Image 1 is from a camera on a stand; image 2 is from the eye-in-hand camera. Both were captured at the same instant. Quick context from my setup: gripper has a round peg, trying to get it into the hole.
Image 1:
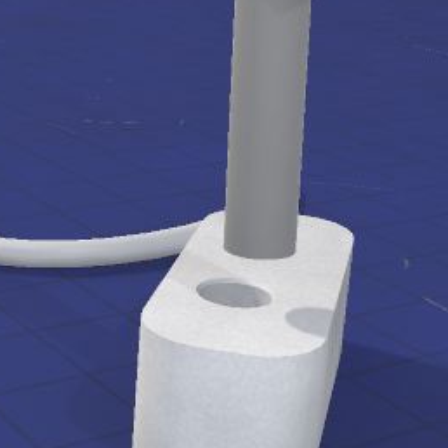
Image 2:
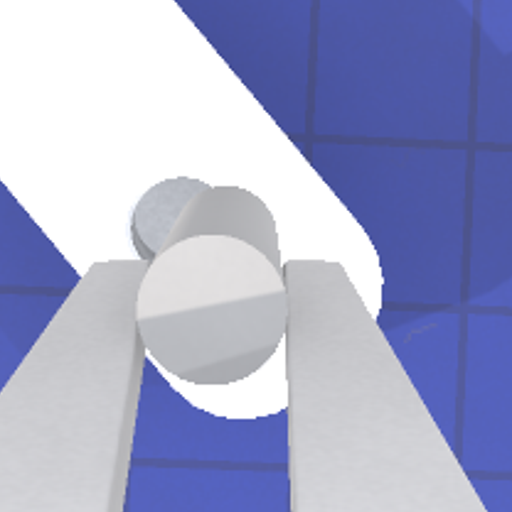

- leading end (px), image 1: [259, 249]
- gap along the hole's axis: 1.0 cm
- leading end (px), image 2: [226, 236]
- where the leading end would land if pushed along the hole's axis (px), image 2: [223, 229]
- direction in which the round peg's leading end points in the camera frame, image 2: [0.00, 0.05, 1.00]
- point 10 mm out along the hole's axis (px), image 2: [183, 235]
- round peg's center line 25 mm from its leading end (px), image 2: [221, 258]
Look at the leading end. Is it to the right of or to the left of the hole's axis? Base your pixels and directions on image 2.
right
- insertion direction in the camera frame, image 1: [-0.05, 0.96, 0.28]
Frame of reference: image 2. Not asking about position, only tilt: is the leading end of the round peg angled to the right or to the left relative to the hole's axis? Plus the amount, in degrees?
3° right
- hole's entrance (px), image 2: [182, 228]
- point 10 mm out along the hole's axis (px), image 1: [240, 238]
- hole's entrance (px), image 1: [236, 292]
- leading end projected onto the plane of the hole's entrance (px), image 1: [254, 302]
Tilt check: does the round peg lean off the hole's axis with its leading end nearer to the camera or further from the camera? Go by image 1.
nearer
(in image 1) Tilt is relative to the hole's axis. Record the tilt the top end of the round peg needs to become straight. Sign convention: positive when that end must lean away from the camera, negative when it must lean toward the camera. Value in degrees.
-2°
